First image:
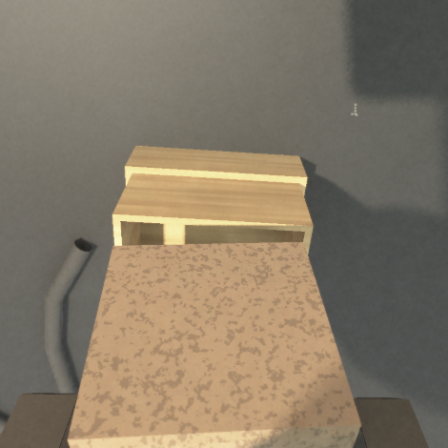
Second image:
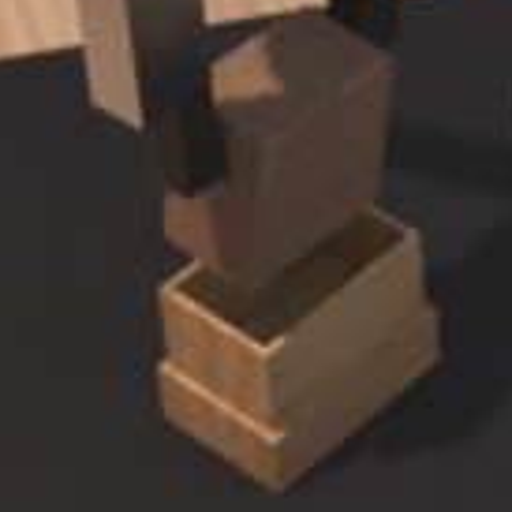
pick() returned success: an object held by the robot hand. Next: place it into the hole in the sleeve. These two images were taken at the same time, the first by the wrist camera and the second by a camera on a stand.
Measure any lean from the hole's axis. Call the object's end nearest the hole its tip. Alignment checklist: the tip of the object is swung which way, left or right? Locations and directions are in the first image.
left

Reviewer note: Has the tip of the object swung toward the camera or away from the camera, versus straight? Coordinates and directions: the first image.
The tip has swung 6.1° toward the camera.

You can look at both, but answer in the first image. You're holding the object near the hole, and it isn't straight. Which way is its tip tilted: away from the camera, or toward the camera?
toward

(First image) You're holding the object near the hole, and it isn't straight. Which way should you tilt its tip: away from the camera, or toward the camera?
away

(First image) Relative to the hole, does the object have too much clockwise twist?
No.

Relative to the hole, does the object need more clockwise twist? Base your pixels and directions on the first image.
Yes.

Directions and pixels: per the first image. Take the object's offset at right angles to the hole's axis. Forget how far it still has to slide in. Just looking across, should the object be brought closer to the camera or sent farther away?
farther away

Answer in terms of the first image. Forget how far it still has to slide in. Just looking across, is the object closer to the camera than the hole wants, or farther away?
closer
